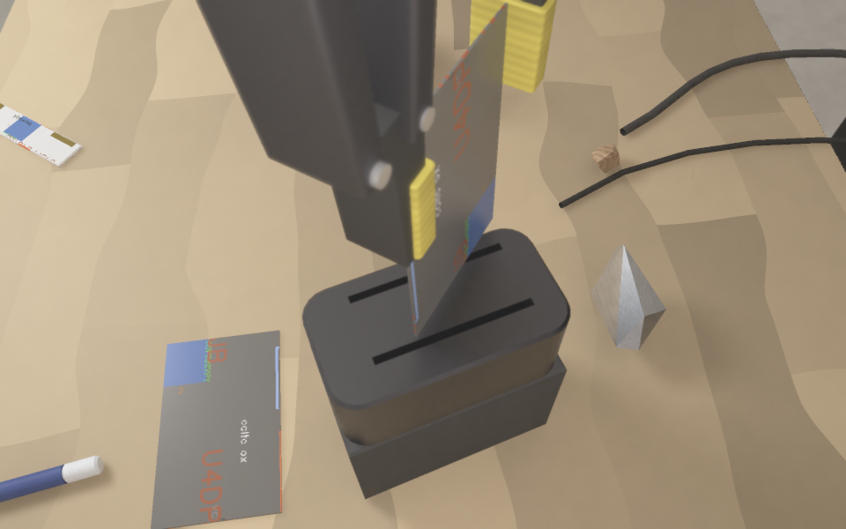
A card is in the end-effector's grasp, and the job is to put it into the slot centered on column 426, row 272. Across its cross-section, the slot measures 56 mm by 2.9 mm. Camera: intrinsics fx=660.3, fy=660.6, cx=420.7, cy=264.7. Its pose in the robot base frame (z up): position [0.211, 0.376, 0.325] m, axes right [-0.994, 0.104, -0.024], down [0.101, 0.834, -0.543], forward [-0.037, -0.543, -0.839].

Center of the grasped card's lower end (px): (455, 274)
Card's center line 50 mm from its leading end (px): (455, 173)
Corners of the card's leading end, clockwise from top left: (488, 220), (491, 221), (419, 333), (416, 332)
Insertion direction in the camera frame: [0.02, 0.54, 0.84]
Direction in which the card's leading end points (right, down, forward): [0.04, 0.56, 0.82]
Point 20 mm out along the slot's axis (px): (425, 238)
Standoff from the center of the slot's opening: 2.0 mm
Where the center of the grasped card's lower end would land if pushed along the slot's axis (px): (455, 277)
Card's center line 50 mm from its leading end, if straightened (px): (459, 176)
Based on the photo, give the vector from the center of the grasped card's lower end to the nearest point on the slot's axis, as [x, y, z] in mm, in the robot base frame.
[9.5, -3.1, 0.0]
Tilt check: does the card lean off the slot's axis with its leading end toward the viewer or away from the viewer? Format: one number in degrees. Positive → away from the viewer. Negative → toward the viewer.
-1
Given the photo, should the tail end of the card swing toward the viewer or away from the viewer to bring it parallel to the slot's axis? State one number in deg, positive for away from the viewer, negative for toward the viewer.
-1
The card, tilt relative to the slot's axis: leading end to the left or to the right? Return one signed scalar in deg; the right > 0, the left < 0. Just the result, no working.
+1
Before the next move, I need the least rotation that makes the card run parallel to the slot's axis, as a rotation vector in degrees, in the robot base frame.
[-2, -1, 0]
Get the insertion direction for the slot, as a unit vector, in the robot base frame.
[0.00, 0.00, -1.00]
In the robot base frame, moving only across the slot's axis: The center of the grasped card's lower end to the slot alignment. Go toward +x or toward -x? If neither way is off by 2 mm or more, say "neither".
+x
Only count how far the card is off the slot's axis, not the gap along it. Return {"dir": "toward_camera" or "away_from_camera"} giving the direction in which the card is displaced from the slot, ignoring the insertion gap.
{"dir": "toward_camera"}
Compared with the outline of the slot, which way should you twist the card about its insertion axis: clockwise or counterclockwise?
Twist it clockwise.
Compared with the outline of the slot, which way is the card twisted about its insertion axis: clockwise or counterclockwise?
It's twisted counterclockwise.
